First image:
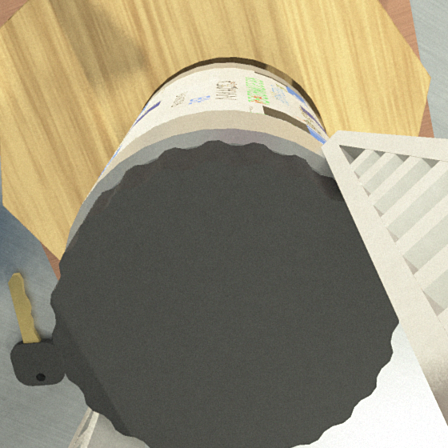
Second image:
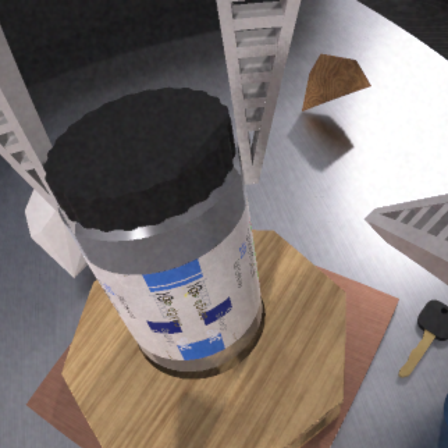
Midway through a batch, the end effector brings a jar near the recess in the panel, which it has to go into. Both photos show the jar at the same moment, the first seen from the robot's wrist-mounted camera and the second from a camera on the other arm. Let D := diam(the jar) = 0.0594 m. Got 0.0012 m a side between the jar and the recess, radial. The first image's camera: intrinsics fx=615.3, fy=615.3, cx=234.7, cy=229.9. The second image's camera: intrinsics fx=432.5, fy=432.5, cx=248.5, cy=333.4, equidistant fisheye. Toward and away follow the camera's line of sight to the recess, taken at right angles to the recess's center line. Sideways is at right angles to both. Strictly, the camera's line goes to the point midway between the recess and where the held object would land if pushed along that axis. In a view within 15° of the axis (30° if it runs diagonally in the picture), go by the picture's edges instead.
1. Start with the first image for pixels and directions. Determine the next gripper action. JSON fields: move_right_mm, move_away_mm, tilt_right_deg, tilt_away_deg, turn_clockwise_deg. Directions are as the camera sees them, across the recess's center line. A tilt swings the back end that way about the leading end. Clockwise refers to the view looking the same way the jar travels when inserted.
{"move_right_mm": 0.7, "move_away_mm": 0.3, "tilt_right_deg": 0, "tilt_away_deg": 0, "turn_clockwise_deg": 0}
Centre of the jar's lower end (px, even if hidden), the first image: [227, 161]
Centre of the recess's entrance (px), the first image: [230, 158]
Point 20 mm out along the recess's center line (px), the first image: [229, 177]
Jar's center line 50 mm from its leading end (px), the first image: [226, 222]
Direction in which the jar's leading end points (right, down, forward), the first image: [-0.01, -0.39, 0.92]
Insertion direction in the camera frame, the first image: [0.00, -0.39, 0.92]
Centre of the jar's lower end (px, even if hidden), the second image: [197, 314]
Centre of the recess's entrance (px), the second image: [198, 318]
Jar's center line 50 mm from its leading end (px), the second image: [169, 239]
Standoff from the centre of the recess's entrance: 0.005 m
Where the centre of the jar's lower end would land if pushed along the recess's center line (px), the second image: [199, 319]
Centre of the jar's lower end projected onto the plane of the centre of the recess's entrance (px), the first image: [228, 156]
